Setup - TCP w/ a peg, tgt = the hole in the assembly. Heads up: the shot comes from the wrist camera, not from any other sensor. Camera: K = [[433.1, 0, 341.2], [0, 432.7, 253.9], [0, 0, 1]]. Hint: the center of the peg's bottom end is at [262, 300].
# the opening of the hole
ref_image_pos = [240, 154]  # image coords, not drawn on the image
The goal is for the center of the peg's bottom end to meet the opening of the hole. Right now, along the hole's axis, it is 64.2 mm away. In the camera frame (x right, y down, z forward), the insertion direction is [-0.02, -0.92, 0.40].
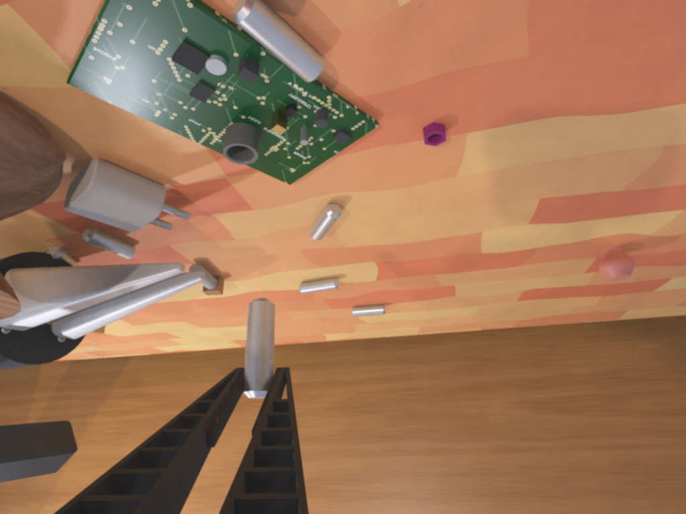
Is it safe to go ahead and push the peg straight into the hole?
No. Move the peg 12.4 mm to the left and 1.1 mm toward the viewer. Then guide it straight in.
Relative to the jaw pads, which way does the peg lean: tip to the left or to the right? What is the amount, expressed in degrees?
Left, 1.2 degrees
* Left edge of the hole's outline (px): [227, 152]
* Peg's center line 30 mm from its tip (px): [258, 383]
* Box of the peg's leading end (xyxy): [253, 297, 270, 302]
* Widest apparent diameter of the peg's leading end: 17 px
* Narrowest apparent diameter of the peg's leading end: 5 px
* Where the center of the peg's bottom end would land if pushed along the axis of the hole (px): [269, 159]
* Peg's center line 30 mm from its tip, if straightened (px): [257, 382]
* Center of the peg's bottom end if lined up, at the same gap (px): [227, 298]
